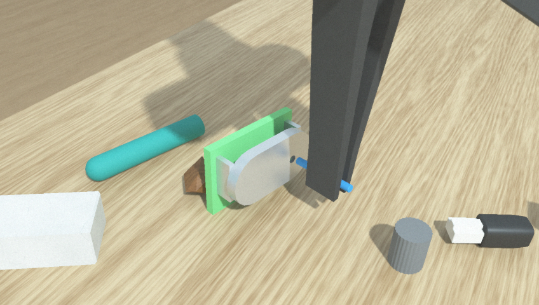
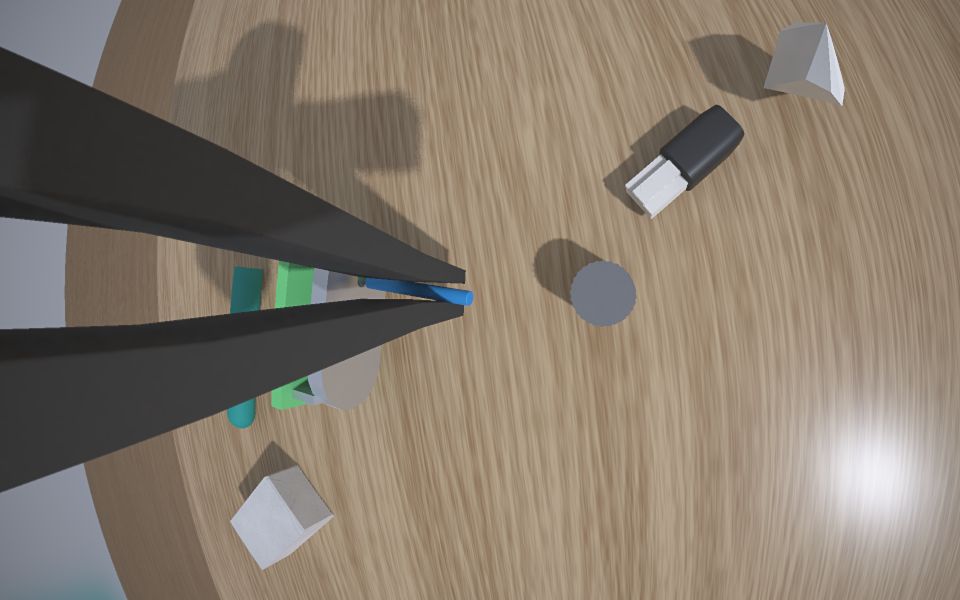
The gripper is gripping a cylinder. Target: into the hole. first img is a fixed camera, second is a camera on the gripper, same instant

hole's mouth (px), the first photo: (292, 159)
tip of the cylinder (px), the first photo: (298, 160)
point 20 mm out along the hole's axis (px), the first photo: (321, 175)
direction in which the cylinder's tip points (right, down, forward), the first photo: [-0.68, -0.38, 0.63]
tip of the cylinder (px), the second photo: (369, 281)
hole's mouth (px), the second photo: (361, 280)
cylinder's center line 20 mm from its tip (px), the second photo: (421, 290)
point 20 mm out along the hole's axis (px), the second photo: (414, 284)
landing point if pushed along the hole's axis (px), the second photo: (358, 280)
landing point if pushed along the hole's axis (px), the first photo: (292, 157)
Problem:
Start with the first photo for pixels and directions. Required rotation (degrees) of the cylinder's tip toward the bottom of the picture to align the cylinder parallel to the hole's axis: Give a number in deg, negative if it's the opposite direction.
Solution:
-1
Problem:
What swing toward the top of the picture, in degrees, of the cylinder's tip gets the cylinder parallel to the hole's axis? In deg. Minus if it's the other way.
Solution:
1
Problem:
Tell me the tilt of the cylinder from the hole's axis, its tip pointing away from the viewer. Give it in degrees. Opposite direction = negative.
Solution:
5
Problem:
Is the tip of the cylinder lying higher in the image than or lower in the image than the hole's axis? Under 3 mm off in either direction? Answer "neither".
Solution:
neither
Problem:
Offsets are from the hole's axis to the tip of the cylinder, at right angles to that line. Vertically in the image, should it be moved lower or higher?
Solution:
Lower
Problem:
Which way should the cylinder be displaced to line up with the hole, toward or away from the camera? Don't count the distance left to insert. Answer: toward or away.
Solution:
away
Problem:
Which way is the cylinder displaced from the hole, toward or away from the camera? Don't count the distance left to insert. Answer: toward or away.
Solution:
toward
